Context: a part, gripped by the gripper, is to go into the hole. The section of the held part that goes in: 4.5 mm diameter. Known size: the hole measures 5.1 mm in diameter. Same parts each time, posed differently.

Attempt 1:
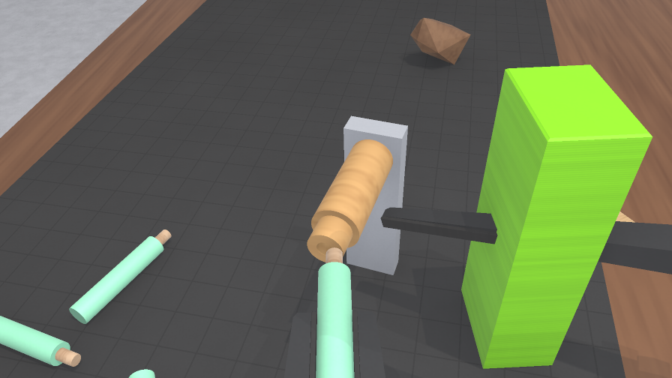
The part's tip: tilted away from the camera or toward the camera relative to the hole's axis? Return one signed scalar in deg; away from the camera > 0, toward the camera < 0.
8
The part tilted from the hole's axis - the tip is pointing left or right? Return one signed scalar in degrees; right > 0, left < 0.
-19
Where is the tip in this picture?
(334, 253)
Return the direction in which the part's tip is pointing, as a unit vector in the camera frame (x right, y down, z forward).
[-0.01, -0.64, 0.77]

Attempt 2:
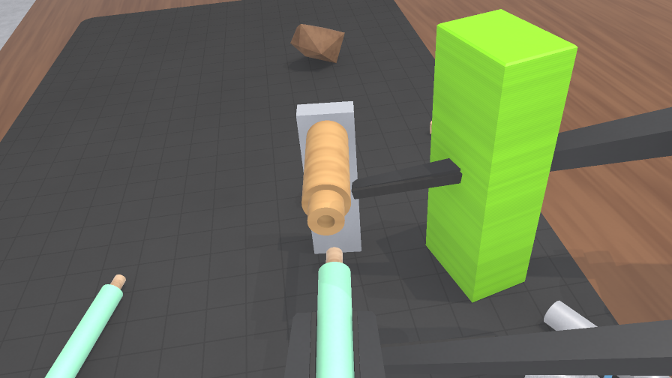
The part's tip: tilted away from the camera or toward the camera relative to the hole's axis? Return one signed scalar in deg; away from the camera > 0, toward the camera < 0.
-2
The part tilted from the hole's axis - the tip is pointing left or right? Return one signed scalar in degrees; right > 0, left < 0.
0
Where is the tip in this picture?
(334, 252)
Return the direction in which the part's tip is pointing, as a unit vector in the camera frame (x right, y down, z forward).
[-0.01, -0.65, 0.76]

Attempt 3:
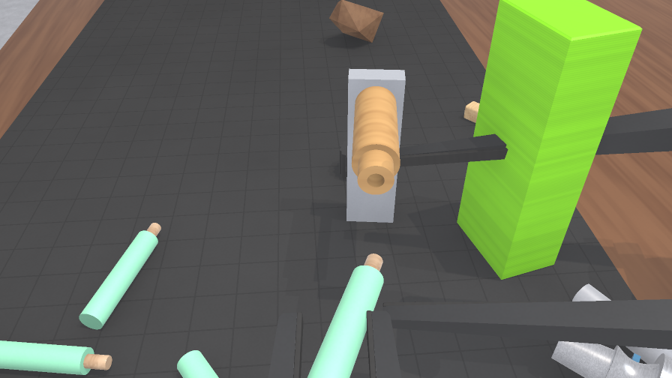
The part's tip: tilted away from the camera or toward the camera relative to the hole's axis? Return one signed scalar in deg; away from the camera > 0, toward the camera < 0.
4
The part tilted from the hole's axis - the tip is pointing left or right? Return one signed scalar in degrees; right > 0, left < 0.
15
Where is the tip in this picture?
(375, 259)
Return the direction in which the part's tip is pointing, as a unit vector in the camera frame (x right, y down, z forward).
[0.32, -0.56, 0.77]

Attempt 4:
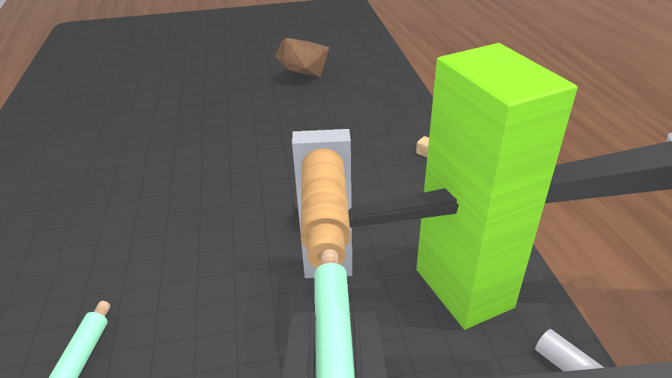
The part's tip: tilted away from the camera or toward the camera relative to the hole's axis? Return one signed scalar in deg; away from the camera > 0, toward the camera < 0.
0
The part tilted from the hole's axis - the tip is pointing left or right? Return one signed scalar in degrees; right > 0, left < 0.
0
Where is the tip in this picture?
(329, 254)
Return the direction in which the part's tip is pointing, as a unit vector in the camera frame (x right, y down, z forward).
[-0.04, -0.62, 0.79]

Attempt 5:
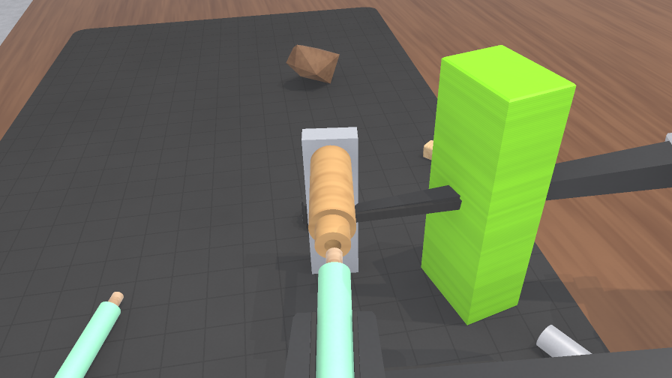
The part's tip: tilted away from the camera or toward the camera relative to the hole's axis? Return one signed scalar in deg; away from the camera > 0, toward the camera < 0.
-3
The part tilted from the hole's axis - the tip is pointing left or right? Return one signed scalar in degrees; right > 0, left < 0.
1
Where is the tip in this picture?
(334, 253)
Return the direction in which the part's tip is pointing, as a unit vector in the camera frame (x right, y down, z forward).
[-0.01, -0.64, 0.77]

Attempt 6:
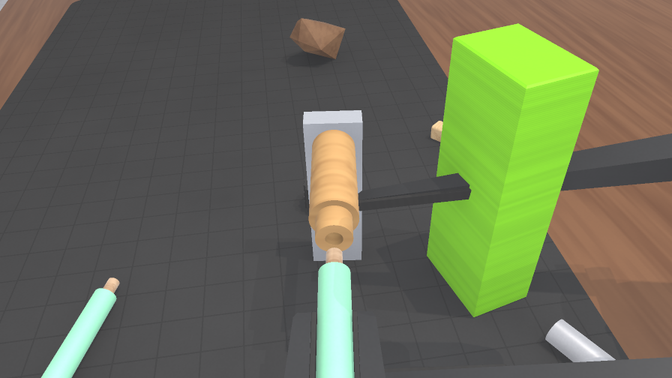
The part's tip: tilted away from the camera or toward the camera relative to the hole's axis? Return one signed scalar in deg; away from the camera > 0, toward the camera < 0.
0
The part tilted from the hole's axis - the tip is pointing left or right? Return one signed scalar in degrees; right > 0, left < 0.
0
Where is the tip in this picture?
(334, 253)
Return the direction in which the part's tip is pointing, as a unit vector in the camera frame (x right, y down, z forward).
[-0.01, -0.64, 0.77]

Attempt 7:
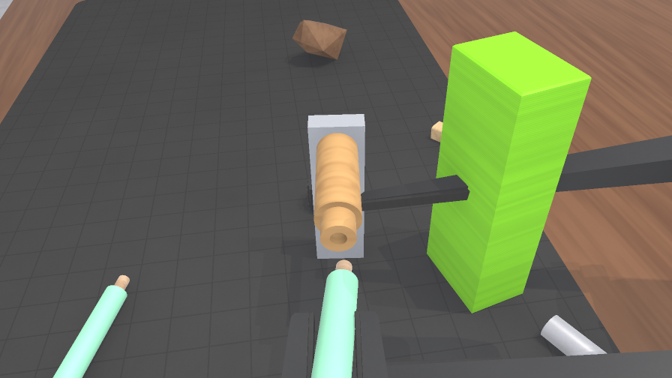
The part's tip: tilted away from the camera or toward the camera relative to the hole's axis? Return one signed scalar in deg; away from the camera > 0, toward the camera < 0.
12
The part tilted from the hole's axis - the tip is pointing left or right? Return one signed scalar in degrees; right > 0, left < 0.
5
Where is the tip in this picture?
(344, 266)
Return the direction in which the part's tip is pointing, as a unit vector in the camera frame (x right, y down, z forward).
[0.08, -0.47, 0.88]

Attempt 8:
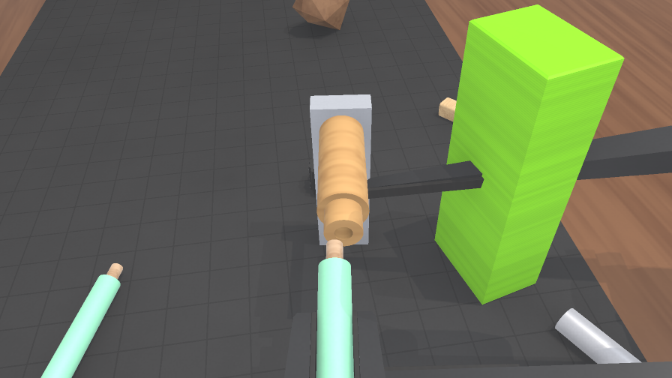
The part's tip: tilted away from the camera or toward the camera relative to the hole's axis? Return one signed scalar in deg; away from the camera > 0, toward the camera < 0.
-6
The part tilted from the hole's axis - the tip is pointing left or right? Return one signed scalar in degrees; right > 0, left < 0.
0
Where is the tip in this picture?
(334, 244)
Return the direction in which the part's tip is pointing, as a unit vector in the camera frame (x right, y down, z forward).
[0.00, -0.76, 0.65]
